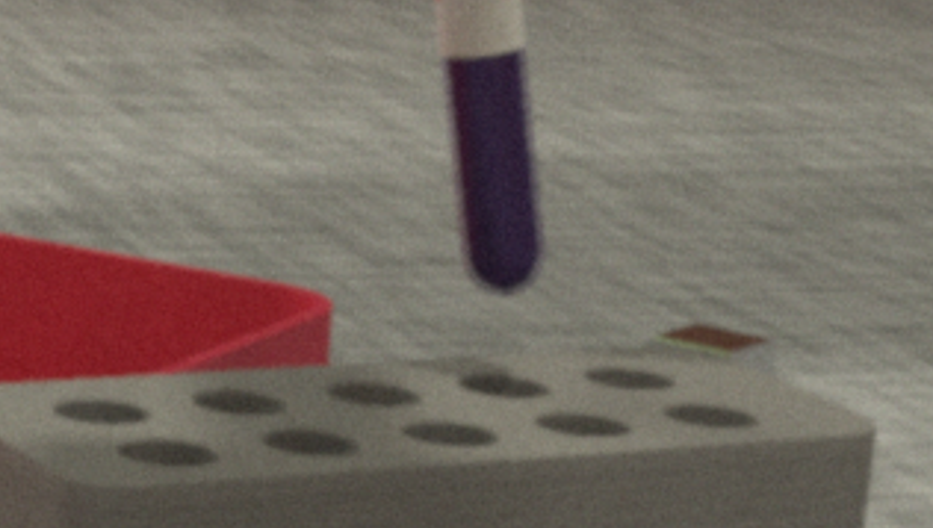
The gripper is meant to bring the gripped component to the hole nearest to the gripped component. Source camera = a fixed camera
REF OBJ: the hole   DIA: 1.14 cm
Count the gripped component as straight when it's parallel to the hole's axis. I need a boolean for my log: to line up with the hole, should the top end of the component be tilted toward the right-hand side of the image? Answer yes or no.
yes
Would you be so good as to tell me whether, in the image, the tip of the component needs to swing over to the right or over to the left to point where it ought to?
It needs to swing 11° over to the left.
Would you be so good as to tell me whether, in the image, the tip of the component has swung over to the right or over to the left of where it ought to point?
It has swung 11° over to the right.
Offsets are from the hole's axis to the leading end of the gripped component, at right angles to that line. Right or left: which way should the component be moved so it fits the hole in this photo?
right
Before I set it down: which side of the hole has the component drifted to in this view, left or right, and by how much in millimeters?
Left, 0.7 millimeters
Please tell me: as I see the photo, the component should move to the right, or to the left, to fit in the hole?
To the right
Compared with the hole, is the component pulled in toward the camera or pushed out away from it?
Pushed out
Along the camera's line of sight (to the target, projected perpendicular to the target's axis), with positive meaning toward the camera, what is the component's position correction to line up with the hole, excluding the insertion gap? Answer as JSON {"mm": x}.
{"mm": 3.8}
